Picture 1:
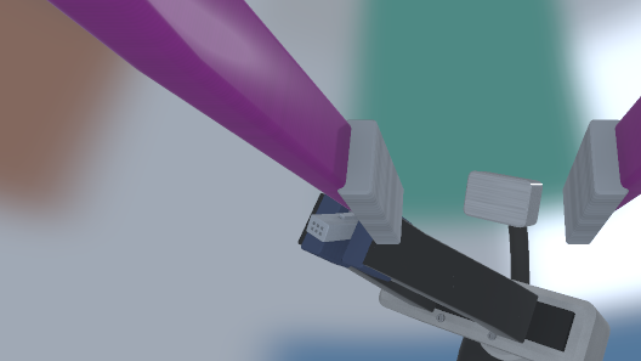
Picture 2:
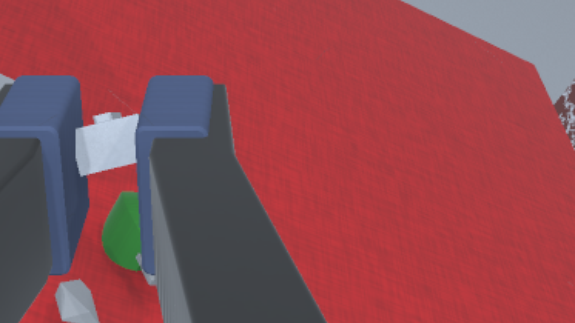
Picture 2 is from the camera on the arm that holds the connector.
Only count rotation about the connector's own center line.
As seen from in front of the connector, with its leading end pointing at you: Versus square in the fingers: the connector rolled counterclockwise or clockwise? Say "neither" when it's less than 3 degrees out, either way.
clockwise
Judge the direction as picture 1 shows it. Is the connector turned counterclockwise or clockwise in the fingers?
clockwise
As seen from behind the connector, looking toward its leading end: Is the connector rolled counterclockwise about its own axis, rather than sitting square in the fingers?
yes
